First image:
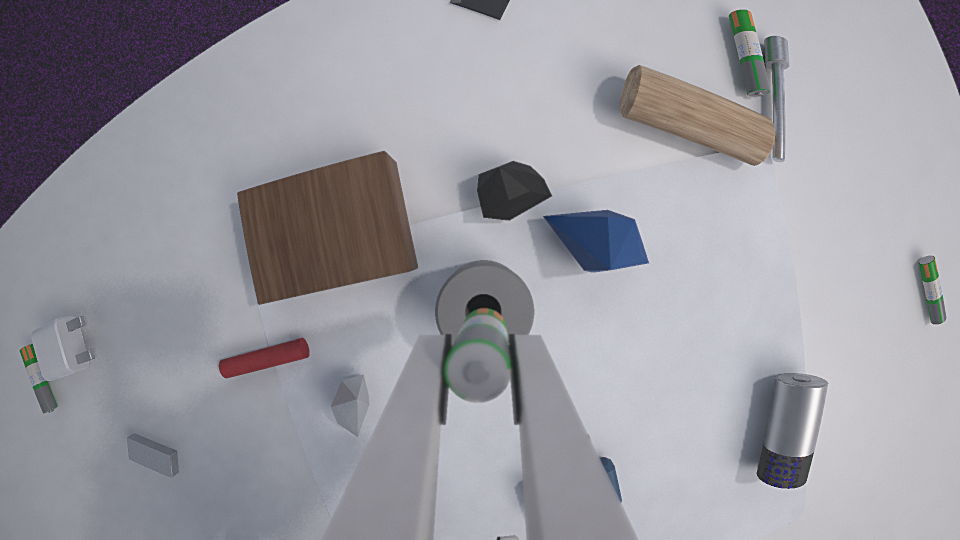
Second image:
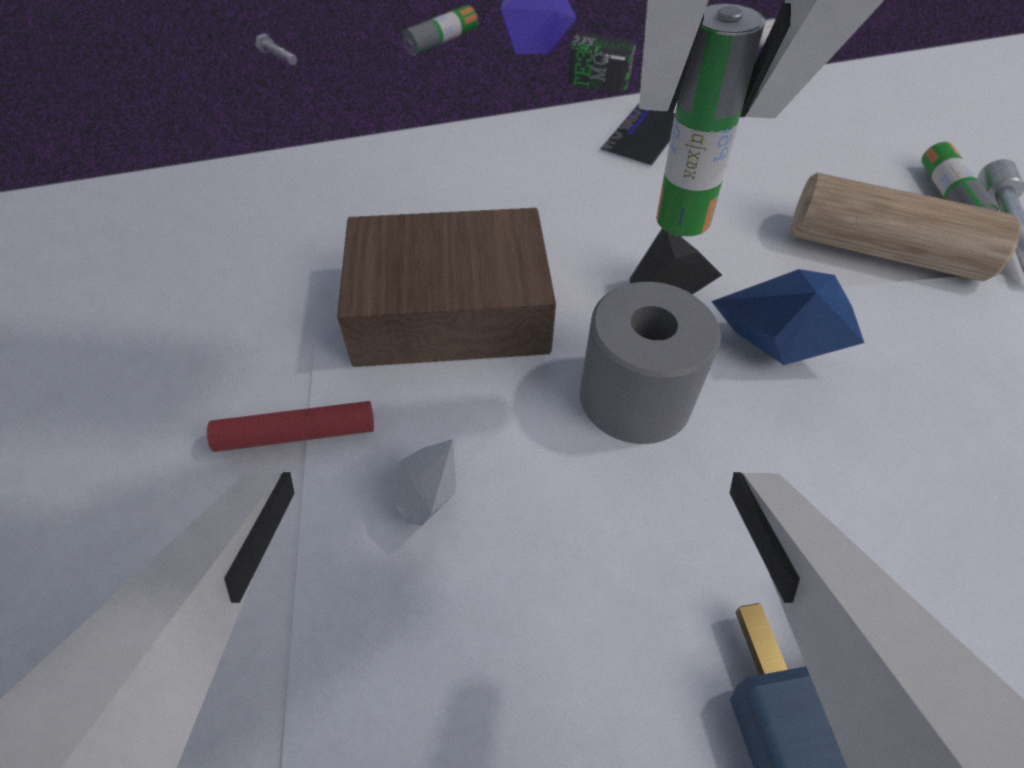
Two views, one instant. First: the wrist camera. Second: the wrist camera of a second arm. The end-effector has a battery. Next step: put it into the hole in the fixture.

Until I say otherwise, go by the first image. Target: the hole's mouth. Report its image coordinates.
(483, 312)
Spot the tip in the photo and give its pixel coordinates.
(484, 330)
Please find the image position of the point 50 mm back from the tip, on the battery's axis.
(477, 372)
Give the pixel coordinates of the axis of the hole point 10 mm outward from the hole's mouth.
(483, 315)
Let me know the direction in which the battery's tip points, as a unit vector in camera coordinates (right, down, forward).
[0.04, -0.05, 1.00]
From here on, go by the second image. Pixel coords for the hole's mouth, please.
(654, 322)
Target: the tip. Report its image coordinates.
(683, 220)
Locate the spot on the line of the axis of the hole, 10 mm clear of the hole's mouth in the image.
(660, 300)
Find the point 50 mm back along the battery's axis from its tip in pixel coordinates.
(729, 17)
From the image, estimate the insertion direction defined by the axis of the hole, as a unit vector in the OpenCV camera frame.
[-0.01, 0.61, 0.79]
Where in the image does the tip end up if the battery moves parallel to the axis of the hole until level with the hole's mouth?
(654, 323)
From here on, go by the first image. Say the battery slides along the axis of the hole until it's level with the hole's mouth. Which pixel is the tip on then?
(483, 312)
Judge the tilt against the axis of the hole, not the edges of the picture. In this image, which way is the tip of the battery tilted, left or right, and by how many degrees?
Right, 2 degrees
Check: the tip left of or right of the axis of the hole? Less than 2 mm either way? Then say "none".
none
